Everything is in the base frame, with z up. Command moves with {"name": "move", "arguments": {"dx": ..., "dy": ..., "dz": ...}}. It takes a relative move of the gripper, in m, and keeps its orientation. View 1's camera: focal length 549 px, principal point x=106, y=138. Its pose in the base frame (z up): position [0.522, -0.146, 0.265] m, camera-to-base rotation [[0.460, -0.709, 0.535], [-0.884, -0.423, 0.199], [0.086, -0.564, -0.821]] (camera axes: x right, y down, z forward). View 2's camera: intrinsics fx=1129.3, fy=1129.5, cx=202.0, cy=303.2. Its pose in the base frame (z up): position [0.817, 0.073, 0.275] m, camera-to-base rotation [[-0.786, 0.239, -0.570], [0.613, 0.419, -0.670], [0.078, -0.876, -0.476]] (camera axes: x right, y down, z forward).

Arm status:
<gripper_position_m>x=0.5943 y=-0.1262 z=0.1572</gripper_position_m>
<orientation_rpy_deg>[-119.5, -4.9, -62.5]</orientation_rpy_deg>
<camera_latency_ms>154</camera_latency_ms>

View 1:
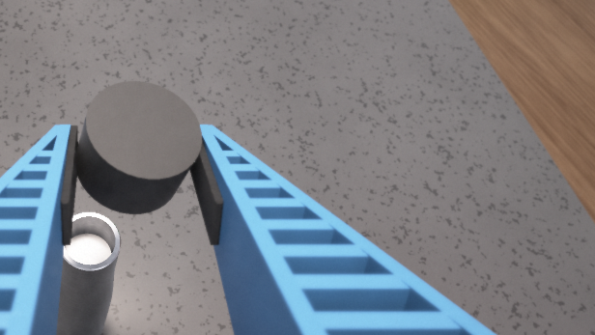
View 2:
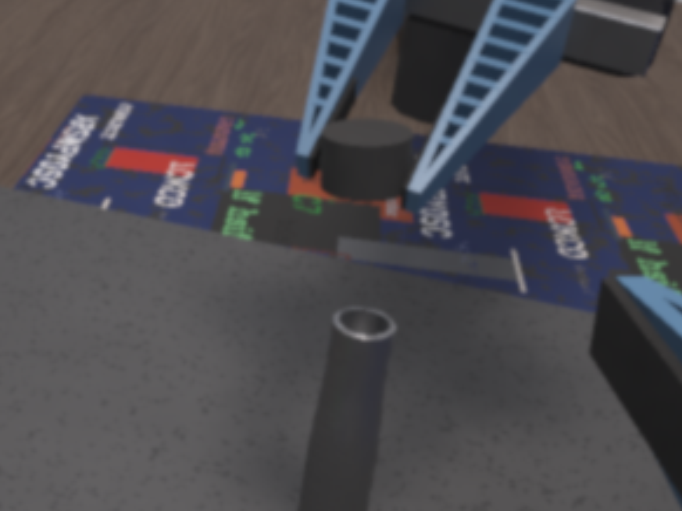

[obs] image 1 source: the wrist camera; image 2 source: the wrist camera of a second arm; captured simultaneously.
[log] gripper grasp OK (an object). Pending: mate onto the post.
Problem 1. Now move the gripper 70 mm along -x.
{"name": "move", "arguments": {"dx": -0.0700, "dy": 0.0000, "dz": 0.0000}}
